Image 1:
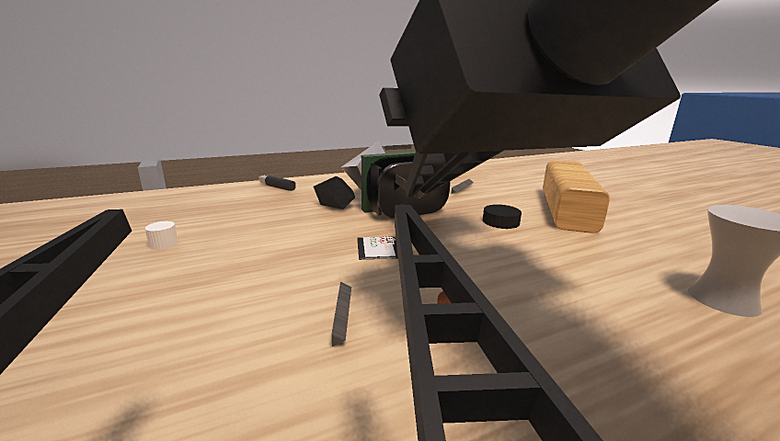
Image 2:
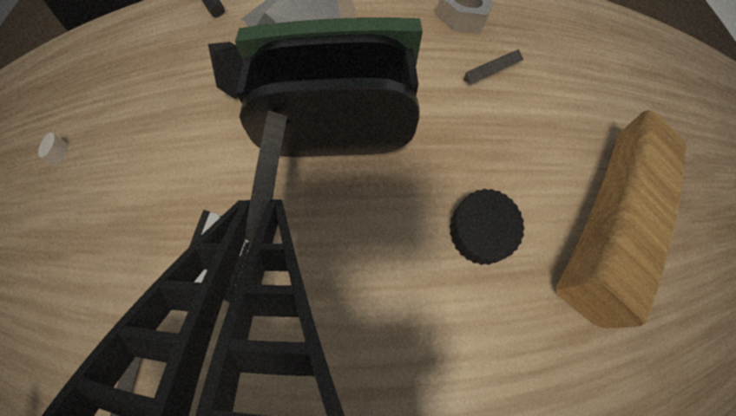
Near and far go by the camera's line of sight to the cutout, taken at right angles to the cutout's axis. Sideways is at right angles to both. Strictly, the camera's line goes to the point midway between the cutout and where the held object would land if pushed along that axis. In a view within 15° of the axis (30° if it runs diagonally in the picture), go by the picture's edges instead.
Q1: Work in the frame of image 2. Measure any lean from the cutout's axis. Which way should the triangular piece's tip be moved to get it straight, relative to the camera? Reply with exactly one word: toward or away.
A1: away
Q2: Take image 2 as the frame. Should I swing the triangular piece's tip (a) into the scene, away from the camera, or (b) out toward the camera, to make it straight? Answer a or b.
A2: a
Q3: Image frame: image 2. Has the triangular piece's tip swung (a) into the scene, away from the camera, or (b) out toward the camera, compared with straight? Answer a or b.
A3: b
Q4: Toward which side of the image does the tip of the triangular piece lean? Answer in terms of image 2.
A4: Right
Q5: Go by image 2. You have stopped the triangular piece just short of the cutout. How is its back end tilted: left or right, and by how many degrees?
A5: Left, 4°
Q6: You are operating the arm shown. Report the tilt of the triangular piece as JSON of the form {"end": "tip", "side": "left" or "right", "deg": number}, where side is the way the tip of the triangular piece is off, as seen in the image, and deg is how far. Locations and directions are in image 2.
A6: {"end": "tip", "side": "right", "deg": 4}
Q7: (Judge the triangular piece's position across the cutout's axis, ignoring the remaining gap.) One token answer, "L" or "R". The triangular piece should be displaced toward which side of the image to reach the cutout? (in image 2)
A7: R
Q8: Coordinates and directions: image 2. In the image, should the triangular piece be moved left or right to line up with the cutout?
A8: Right
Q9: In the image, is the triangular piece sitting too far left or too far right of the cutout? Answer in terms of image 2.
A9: Left
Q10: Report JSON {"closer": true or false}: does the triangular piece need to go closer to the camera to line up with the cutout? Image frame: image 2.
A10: {"closer": false}
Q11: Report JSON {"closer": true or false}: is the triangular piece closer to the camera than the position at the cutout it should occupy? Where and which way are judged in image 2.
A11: {"closer": true}
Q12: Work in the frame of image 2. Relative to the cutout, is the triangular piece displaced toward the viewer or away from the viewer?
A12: Toward the viewer
